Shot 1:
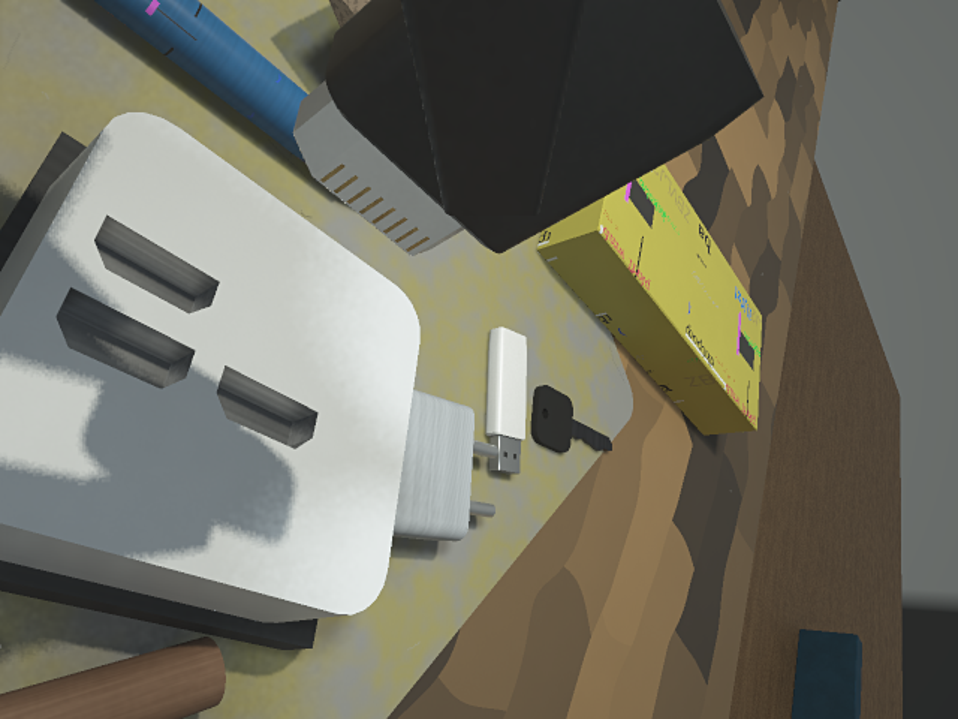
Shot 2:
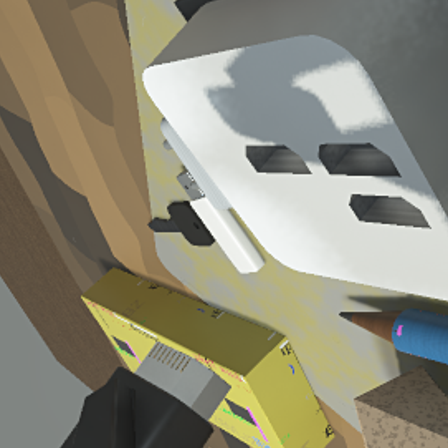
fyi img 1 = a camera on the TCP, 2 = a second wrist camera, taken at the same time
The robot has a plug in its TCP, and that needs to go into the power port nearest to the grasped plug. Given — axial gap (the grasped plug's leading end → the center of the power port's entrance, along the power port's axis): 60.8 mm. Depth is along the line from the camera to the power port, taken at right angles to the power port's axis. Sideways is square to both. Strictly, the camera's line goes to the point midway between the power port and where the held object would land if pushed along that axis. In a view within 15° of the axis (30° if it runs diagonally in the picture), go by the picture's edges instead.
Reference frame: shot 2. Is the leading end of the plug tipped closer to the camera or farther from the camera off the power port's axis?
Closer
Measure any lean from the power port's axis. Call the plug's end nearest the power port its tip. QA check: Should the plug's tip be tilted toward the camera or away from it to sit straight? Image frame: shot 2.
The tip should be tilted 4.1° away from the camera.
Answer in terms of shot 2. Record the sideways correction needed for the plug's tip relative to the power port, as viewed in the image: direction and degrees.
Right, 4.0°
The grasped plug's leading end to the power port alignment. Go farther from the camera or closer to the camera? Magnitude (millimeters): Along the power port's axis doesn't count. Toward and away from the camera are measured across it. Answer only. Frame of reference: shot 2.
0.1 mm closer
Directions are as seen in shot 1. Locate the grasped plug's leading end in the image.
x=367, y=191
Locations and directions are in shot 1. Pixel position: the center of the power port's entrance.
x=127, y=344
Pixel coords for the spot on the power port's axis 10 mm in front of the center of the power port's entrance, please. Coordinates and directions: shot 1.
x=156, y=325
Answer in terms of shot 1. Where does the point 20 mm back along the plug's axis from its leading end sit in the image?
x=501, y=98
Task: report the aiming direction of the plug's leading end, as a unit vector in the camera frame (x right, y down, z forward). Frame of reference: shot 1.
[-0.79, 0.36, 0.50]
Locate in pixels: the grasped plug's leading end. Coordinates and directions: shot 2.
x=189, y=360
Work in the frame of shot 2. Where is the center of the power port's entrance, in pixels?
x=353, y=160
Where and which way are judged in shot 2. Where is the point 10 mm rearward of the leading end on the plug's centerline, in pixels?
x=162, y=398
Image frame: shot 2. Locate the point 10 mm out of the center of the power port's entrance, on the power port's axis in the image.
x=328, y=191
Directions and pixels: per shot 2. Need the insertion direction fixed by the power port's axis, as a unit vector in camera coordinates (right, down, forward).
[0.63, -0.76, 0.15]
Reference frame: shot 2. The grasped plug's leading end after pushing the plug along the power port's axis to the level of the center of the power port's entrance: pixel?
x=353, y=159
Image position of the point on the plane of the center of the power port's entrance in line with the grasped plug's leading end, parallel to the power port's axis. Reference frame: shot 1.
x=128, y=344
